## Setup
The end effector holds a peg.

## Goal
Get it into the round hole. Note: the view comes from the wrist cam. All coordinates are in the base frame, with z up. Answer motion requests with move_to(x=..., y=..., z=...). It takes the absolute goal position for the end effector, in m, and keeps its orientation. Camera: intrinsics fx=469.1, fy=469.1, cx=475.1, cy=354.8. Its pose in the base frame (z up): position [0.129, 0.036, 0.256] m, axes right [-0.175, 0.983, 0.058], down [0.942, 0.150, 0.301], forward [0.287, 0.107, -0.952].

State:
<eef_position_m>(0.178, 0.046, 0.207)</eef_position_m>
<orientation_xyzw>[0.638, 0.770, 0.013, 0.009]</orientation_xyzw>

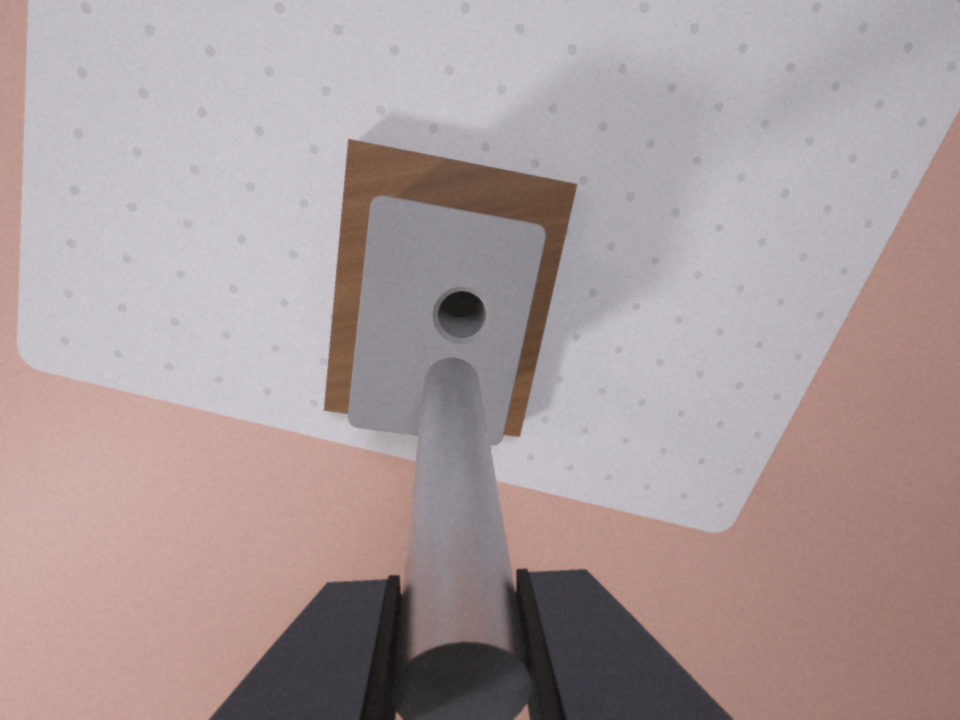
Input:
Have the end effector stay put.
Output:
move_to(x=0.178, y=0.046, z=0.207)
